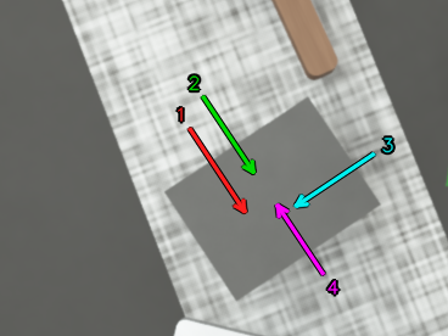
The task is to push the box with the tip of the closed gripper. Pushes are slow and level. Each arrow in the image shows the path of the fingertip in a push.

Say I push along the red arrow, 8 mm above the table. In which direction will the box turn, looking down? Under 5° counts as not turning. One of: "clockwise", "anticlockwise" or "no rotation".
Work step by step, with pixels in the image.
The push goes from (190, 129) to (244, 211).
In the image, it goes mostly down.
The center of mass is at (270, 200).
The push's line passes left of the center of mass.
Pushing down, left of the center of mass, turns it counterclockwise.
Answer: anticlockwise
